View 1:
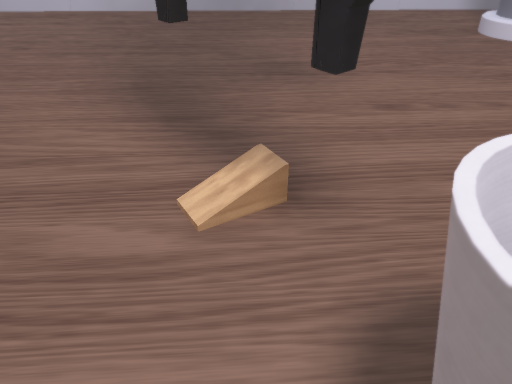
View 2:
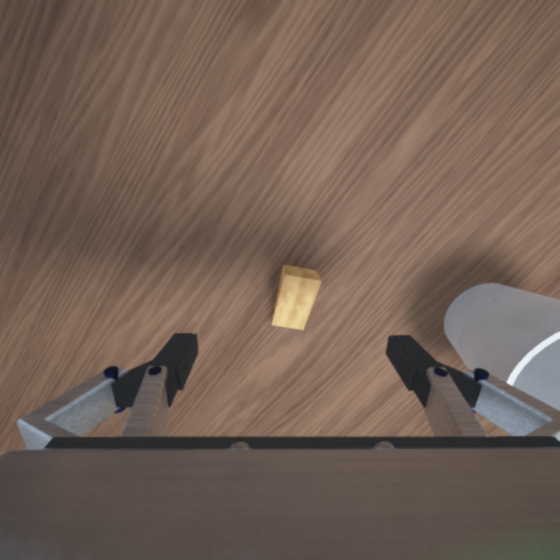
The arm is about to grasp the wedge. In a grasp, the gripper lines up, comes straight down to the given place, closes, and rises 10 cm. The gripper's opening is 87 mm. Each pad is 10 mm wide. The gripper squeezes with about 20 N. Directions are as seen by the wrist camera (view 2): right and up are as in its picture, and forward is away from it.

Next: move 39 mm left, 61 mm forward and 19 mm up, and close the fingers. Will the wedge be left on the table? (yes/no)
yes

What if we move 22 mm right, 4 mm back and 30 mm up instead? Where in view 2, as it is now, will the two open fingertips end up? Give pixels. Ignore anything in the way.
(245, 276) and (438, 279)
